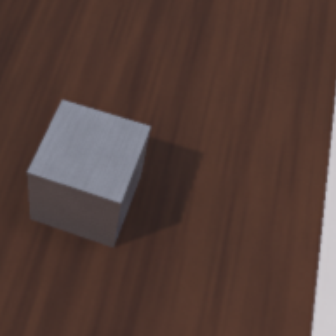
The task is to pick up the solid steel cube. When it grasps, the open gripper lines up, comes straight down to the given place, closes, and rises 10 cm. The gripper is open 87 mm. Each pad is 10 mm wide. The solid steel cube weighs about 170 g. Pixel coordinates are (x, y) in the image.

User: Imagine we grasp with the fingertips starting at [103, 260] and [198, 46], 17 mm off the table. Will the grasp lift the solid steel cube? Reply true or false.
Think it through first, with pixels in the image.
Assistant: Way in: clear.
The fingers overlap it by 11 mm from their tips.
They meet a corner or a slope.
That's too steep for friction to hold.
Answer: false
